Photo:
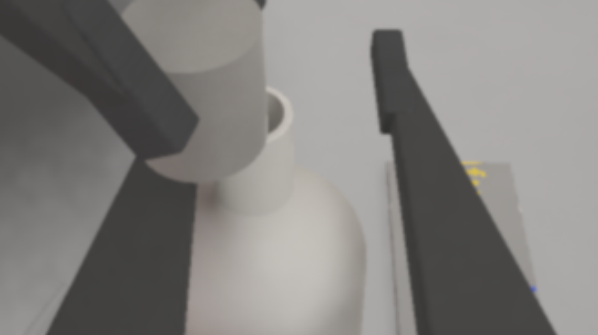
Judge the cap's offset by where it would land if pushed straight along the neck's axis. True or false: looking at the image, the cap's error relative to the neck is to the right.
False

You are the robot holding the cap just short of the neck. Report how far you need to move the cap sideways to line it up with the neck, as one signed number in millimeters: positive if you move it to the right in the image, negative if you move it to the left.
+7 mm

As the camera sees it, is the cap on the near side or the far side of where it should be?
the near side

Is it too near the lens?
Yes

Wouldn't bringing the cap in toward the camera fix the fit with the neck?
No
